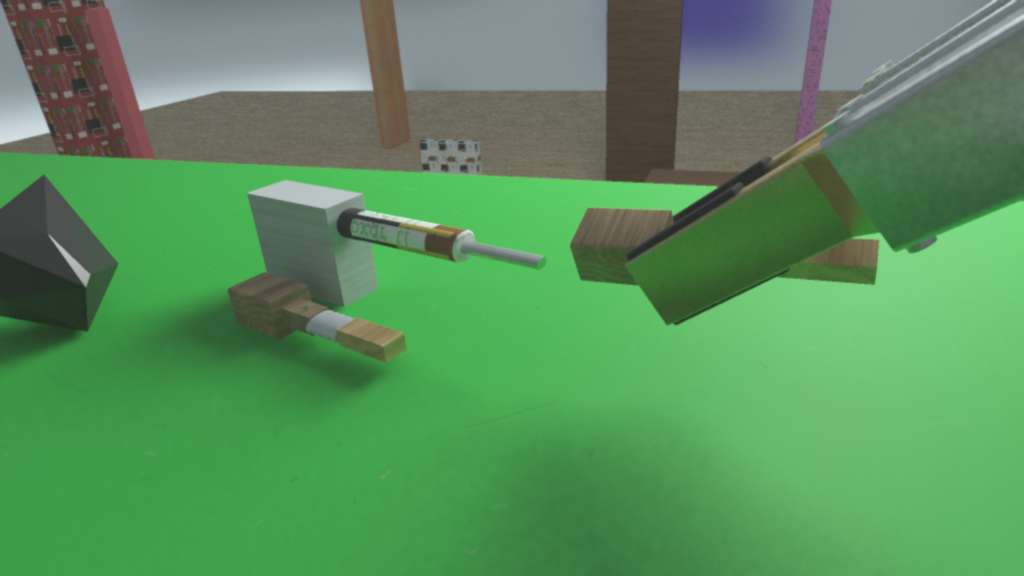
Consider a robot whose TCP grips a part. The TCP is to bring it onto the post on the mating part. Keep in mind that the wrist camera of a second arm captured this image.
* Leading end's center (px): (584, 243)
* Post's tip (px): (542, 263)
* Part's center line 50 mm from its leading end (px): (782, 256)
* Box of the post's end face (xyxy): [537, 256, 546, 269]
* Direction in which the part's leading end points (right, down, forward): [-0.88, -0.09, 0.47]
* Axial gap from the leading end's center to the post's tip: 11.8 mm
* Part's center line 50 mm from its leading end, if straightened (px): (777, 279)

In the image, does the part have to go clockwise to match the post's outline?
Yes.

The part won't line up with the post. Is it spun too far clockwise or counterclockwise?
It's spun 22° too far counterclockwise.

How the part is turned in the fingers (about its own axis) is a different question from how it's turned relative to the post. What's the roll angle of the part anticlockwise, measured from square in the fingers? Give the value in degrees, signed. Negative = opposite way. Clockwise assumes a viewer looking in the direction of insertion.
23

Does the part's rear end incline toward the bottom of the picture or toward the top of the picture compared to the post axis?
Up

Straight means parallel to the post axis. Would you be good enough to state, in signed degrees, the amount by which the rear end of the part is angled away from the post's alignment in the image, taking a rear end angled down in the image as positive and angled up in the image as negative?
-6°

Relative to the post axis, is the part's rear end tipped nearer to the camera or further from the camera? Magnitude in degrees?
Further, 3°

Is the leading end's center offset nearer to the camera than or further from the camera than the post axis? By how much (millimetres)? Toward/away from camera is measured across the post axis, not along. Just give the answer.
Nearer, 0.4 mm
